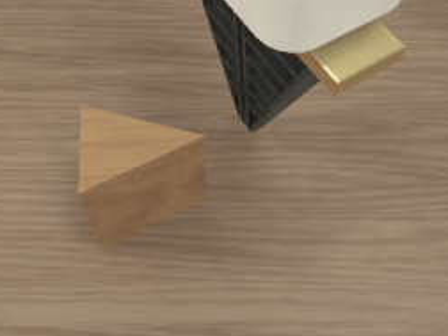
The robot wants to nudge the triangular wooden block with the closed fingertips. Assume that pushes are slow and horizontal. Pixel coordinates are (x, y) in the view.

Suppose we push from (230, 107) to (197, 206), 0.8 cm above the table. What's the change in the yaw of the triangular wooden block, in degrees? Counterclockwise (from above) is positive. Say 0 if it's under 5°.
-30
